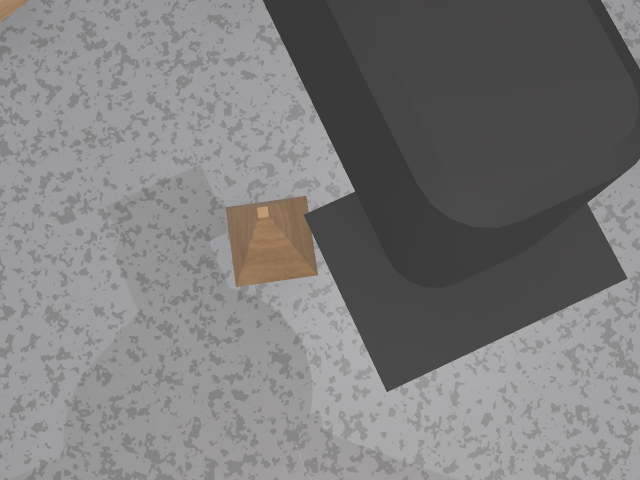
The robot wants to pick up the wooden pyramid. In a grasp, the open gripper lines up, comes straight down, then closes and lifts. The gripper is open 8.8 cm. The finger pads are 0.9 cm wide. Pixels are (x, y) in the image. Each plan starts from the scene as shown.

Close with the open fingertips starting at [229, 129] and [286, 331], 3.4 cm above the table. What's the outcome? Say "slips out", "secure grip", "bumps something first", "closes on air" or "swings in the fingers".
secure grip

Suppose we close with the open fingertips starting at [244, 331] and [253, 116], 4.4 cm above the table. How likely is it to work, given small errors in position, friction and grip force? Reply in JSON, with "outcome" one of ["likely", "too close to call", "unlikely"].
{"outcome": "too close to call"}

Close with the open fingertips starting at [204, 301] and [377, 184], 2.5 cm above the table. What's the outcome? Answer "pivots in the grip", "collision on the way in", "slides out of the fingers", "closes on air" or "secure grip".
slides out of the fingers

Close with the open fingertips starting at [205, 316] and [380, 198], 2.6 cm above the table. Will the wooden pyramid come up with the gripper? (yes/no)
no

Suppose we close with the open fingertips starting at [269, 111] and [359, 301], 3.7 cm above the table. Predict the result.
The fingers miss it, and close on air.

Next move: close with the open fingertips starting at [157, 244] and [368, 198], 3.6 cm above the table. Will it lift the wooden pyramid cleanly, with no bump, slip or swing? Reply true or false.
true

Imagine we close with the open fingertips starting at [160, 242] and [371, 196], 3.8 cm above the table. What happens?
It's held firmly, and lifts cleanly.

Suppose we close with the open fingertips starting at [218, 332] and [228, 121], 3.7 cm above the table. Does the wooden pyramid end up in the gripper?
No.

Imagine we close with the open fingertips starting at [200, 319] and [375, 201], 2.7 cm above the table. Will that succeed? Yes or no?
No

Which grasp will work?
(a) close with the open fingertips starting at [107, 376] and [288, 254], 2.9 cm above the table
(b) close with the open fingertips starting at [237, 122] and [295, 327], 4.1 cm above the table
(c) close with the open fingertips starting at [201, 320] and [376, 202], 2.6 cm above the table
(b)
